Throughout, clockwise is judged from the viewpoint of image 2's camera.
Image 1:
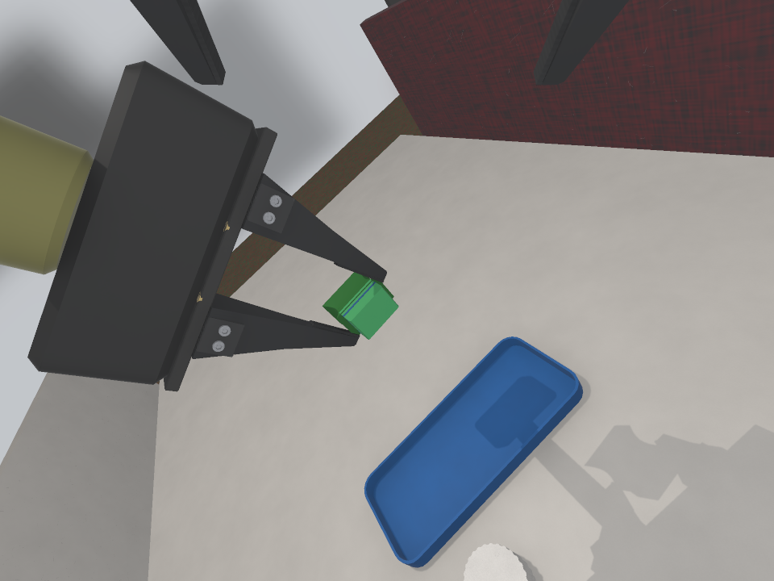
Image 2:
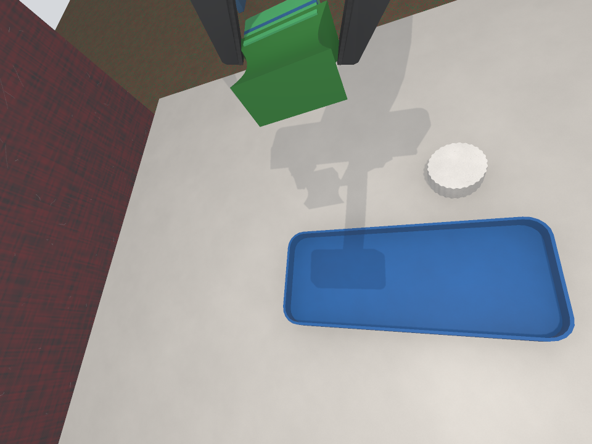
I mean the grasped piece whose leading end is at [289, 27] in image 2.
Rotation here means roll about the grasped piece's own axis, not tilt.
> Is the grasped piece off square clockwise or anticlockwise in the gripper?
anticlockwise
